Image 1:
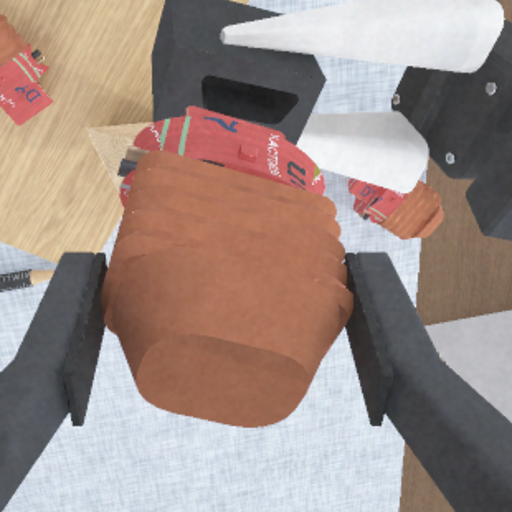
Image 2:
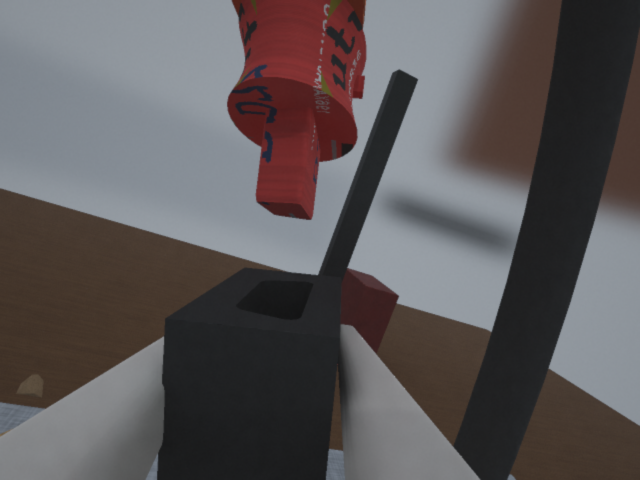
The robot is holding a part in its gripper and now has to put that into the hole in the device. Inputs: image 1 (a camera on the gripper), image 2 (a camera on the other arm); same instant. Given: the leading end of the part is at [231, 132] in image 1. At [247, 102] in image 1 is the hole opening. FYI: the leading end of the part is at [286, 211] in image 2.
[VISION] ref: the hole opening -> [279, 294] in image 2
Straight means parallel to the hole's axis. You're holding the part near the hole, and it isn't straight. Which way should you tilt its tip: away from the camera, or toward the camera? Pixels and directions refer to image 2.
away
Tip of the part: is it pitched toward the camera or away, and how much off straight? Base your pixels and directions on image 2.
Toward, 8.8°
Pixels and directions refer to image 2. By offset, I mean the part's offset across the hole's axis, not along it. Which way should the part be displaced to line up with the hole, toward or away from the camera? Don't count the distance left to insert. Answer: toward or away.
toward
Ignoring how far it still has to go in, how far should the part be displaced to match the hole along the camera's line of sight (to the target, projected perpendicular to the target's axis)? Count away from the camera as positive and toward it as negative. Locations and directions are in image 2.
-8.1 mm
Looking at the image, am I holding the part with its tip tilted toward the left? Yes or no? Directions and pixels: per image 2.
Yes
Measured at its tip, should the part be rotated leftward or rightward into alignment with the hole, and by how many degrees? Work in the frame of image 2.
Rightward, 2.1°
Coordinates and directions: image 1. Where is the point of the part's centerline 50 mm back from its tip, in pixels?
[227, 236]
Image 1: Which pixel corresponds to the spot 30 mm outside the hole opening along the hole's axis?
[261, 152]
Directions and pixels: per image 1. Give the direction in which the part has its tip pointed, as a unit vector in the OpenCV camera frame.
[0.04, -0.56, 0.83]
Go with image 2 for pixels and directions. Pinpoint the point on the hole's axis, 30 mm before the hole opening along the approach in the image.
[289, 169]
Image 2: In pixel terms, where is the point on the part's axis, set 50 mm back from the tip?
[308, 24]
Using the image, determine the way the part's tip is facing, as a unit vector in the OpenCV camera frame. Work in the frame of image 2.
[-0.11, 0.99, -0.06]
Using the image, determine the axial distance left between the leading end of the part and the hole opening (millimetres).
20.0 mm
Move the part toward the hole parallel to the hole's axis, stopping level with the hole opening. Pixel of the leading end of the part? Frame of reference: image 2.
[280, 287]
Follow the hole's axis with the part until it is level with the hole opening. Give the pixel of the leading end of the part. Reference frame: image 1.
[224, 100]
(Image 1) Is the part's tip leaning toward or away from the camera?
It's leaning away from the camera.
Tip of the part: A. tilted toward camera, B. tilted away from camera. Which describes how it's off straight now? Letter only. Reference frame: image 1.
B
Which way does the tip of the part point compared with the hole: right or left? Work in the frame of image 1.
Right
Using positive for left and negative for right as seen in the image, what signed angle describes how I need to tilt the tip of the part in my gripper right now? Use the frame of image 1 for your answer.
7.4°
